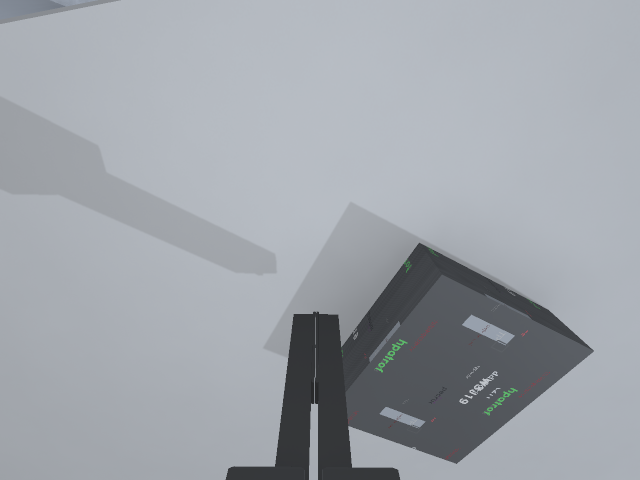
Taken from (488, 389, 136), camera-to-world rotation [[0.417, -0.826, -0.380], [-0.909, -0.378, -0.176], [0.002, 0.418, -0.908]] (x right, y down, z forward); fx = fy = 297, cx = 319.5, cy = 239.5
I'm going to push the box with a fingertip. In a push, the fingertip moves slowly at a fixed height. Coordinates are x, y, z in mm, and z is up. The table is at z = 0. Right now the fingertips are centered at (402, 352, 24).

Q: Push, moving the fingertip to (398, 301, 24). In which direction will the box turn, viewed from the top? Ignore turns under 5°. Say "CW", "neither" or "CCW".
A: neither

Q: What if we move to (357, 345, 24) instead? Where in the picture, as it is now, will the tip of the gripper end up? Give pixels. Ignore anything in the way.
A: (292, 386)

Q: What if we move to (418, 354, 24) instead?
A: (324, 294)

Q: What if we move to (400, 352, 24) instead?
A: (313, 324)
